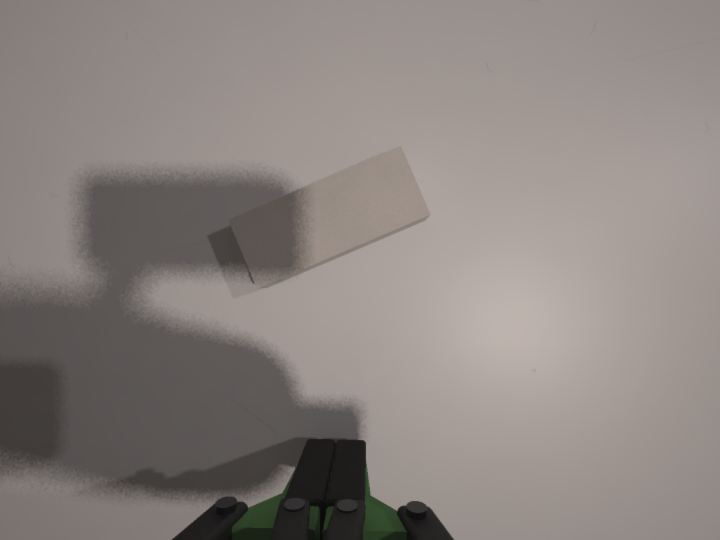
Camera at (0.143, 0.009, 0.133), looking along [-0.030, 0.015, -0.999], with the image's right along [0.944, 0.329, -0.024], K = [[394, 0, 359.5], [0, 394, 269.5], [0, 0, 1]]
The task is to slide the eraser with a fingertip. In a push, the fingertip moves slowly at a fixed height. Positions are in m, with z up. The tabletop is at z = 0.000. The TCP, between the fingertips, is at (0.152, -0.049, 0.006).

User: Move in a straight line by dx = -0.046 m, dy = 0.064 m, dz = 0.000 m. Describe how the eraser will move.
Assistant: It slides, and turns clockwise by about 40° (seen from above).
